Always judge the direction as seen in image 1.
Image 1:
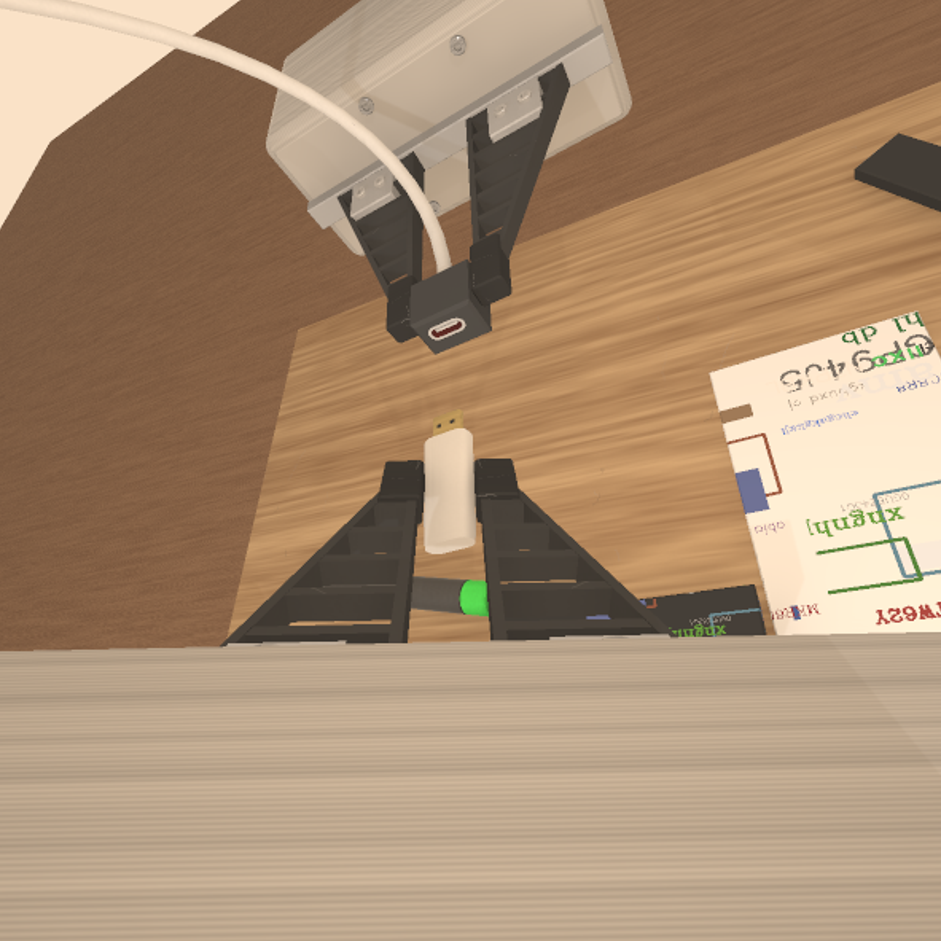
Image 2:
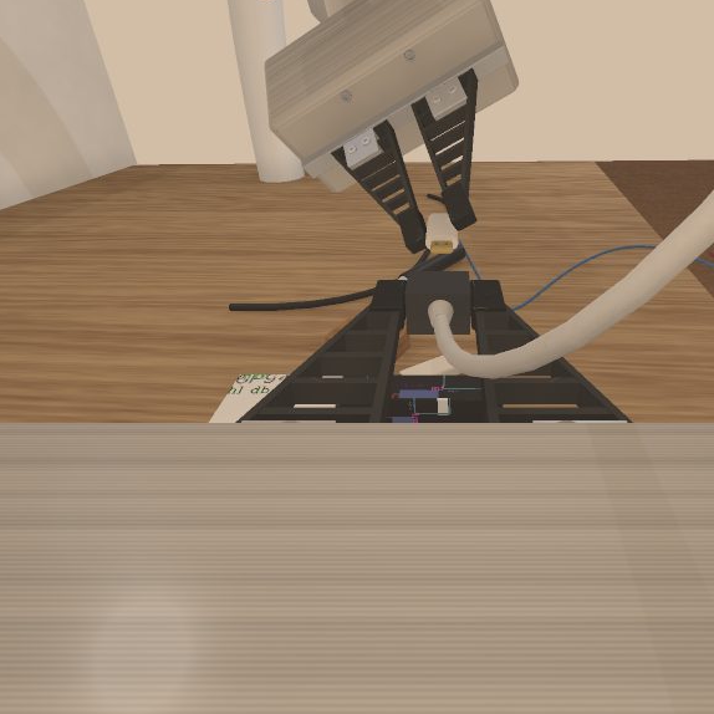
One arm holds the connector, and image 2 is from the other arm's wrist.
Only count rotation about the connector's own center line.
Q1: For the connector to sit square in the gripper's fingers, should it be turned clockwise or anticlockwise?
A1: clockwise
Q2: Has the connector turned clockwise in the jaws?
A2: no
